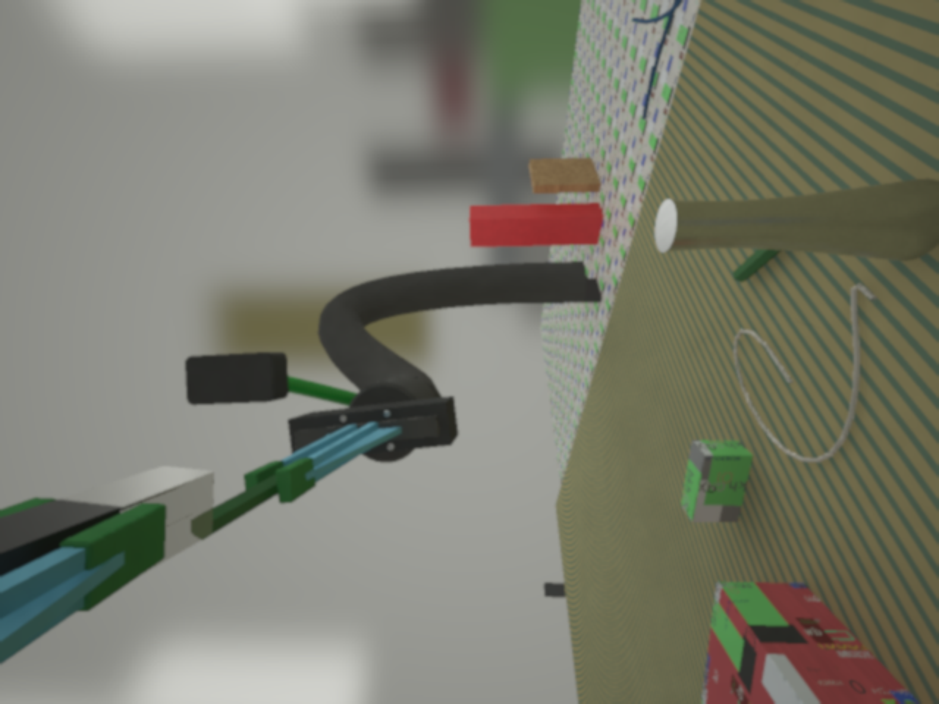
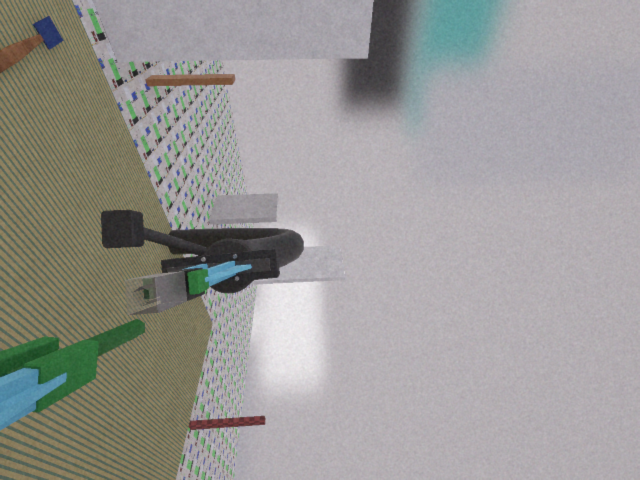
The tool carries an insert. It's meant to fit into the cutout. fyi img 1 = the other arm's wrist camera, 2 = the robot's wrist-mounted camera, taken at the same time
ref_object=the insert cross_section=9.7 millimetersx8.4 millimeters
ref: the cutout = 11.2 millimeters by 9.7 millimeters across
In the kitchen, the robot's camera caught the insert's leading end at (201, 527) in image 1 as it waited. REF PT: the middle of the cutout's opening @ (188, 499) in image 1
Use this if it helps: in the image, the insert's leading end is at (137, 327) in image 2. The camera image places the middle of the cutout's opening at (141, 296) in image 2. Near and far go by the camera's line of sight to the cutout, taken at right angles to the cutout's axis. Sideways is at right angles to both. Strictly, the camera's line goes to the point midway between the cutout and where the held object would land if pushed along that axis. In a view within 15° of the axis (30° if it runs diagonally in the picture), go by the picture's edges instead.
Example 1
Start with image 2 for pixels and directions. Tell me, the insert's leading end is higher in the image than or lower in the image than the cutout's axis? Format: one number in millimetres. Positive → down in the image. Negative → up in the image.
+15
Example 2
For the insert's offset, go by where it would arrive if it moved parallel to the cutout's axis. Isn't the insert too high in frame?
No
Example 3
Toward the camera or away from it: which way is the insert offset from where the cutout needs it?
Toward
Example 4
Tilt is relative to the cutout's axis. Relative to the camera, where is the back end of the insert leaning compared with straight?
Toward the camera
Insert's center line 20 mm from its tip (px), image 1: (238, 506)
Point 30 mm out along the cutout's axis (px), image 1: (249, 472)
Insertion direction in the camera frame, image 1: [-0.16, 0.01, -0.99]
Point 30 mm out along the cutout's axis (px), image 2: (97, 308)
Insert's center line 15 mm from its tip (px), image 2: (116, 337)
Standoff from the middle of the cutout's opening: 12 mm
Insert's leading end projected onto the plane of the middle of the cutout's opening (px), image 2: (151, 321)
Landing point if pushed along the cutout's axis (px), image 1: (173, 542)
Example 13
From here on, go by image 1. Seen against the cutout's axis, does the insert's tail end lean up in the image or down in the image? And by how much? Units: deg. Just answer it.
1° up
